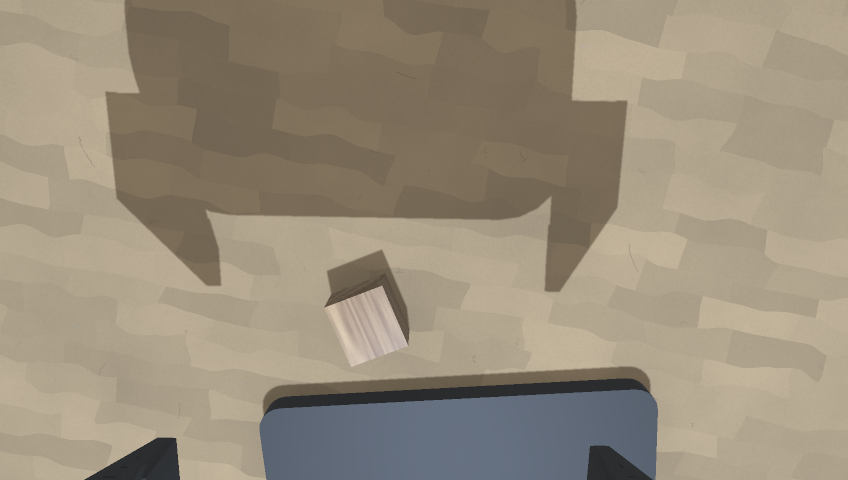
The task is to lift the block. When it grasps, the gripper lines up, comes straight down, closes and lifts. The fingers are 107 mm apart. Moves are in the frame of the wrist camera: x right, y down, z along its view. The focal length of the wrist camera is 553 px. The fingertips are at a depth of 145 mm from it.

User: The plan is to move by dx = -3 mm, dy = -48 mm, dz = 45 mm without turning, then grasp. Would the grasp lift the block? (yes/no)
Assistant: no
